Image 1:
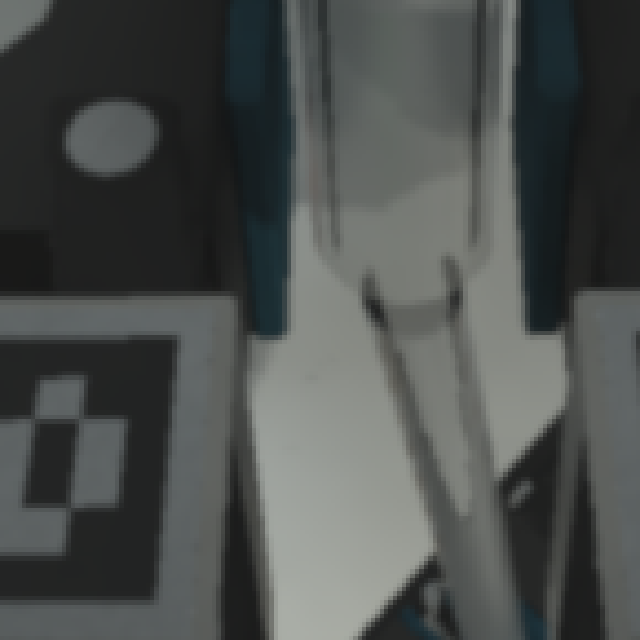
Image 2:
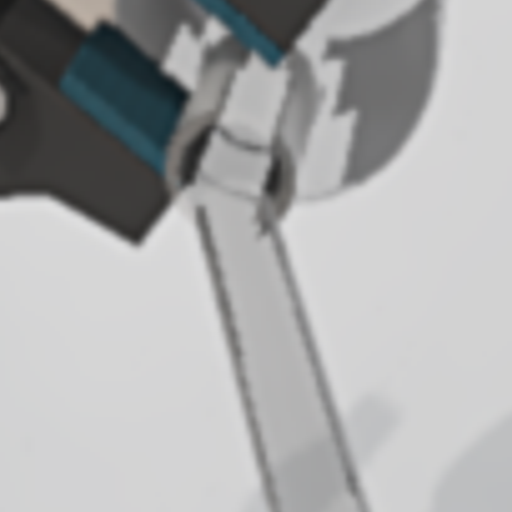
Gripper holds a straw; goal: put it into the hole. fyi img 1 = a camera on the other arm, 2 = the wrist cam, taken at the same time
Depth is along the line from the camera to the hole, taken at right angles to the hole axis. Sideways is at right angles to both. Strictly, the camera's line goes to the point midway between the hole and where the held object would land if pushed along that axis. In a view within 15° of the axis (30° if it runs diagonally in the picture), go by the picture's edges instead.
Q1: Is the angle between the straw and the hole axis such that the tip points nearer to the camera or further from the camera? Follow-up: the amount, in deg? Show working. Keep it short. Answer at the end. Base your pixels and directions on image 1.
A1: Tip at [412, 289]
50 mm back along its center line: [454, 472]
If it were straight, that would be at [415, 583]
The difference has a component of 104.6 px further from the camera
At about 9.91 px/mm, that's 104.6 / 9.91 = 10.6 mm
Its back end leans asin(10.6 / 50) = 12° that way, so its tip points nearer to the camera
So: nearer, 12°

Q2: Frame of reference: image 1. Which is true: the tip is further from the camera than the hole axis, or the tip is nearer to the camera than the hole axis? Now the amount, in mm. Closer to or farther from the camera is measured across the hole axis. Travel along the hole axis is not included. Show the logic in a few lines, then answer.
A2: Image 1: tip at [412, 289], hole at [404, 223]
Image 2: tip at [235, 219], hole at [231, 176]
Let g be the gap along the axis, d the offset away from image 1's camera, and s the offset to the right in image 1
s ≈ 0.5 mm
In image 1 it looks 5.0 mm out along the axis: 0.57 g - 0.82 d = 5.0
In image 2 it looks 1.7 mm across the axis (right is positive): 0.95 d + 0.32 s = 1.7
Solving: g = 11.1 mm, d = 1.6 mm
So: further, 1.6 mm

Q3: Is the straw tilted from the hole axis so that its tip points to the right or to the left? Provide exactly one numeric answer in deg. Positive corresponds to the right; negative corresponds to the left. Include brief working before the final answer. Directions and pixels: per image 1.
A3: Tip at [412, 289]
50 mm back along its center line: [454, 472]
If it were straight, that would be at [415, 583]
The difference has a component of 41.6 px to the right
At about 10.27 px/mm, that's 41.6 / 10.27 = 4.1 mm
Its back end leans asin(4.1 / 50) = 5° that way, so its tip points to the left
So: -5
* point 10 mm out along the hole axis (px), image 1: [405, 299]
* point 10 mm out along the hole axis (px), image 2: [220, 208]
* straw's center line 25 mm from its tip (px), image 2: [267, 330]
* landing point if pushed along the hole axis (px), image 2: [246, 183]
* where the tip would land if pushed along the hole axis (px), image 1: [411, 205]
